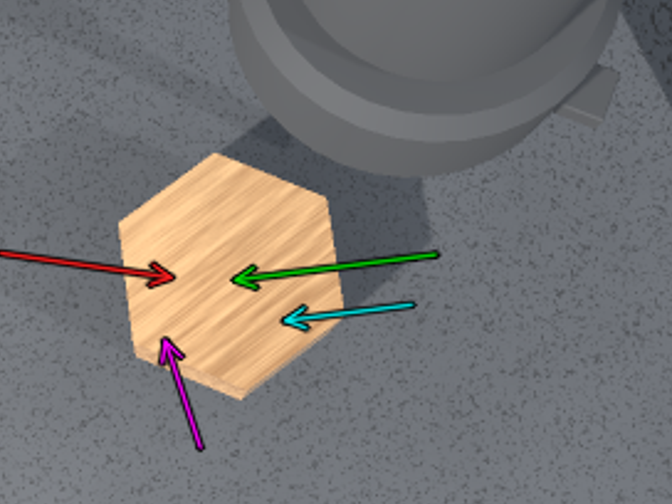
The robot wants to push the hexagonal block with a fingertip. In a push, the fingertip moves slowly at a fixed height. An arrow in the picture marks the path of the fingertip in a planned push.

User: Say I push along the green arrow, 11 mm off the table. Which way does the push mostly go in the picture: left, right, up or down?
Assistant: left

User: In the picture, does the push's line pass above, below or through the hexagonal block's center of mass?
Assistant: Through it

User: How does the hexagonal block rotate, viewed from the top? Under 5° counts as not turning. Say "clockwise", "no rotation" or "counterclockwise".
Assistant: no rotation
